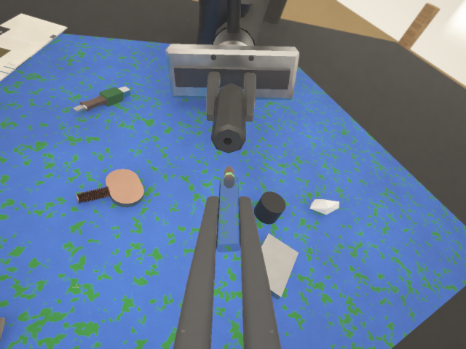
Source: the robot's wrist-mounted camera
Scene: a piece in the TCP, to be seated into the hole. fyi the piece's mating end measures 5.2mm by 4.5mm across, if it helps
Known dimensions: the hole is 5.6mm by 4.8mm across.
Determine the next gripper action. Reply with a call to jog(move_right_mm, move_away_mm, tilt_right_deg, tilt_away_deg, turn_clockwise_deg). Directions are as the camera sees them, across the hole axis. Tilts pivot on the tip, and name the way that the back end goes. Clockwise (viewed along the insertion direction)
jog(-1.8, 0.1, -1, 5, 8)
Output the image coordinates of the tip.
[229, 167]
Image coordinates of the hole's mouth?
[227, 141]
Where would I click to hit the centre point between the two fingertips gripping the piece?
[228, 200]
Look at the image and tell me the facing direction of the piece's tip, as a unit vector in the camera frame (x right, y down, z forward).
[0.00, -0.61, 0.79]
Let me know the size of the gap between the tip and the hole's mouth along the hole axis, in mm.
24.2 mm
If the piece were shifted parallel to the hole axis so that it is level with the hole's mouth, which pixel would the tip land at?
[230, 141]
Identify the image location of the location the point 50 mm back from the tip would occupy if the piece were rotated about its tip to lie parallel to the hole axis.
[225, 249]
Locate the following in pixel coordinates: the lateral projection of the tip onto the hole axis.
[225, 167]
